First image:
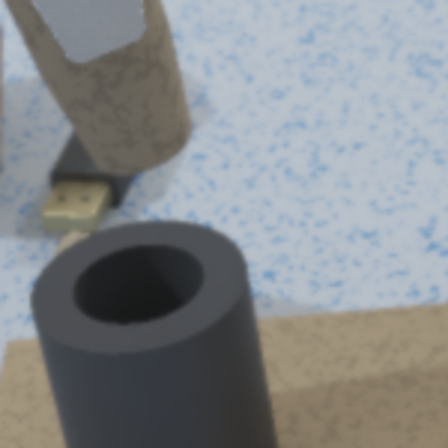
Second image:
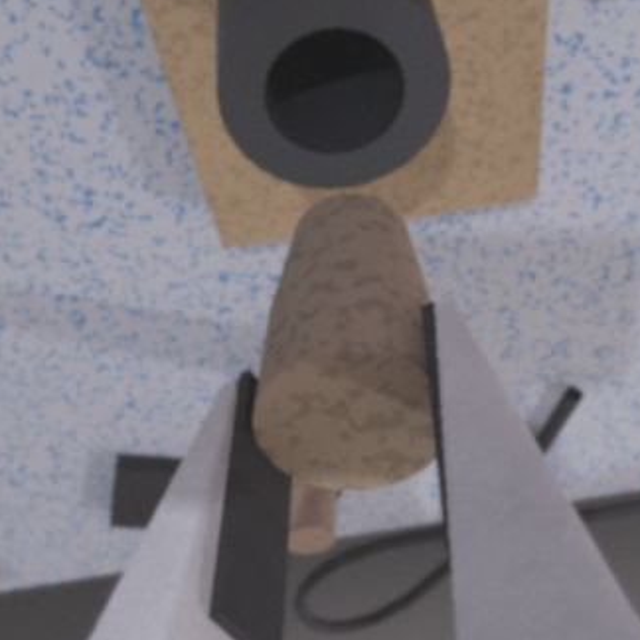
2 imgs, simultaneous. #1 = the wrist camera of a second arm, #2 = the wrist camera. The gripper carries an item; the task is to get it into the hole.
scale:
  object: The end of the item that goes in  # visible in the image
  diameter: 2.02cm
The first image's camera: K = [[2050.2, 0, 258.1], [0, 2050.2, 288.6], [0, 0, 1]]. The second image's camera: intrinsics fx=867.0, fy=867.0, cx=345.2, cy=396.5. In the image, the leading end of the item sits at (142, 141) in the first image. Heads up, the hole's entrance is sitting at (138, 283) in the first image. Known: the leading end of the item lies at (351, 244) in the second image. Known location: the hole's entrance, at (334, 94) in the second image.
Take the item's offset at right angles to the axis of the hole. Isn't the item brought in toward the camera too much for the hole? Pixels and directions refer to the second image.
No
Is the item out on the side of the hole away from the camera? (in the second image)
Yes
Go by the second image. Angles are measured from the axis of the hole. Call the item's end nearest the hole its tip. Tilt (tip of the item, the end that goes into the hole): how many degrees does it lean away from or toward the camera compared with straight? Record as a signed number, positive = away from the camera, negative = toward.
8°
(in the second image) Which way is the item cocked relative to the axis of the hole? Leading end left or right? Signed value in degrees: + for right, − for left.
+4
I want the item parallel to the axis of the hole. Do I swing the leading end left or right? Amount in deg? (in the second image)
4° left
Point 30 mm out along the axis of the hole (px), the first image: (104, 124)
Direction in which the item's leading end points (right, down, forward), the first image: [0.28, 0.73, 0.62]
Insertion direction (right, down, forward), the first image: [0.14, 0.79, 0.59]
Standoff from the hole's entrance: 27 mm
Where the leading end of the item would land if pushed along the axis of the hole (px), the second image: (335, 126)
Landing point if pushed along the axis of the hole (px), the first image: (171, 283)
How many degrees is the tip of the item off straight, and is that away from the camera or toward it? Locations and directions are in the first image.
2°, away from the camera
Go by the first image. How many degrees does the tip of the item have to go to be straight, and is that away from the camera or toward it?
2°, toward the camera
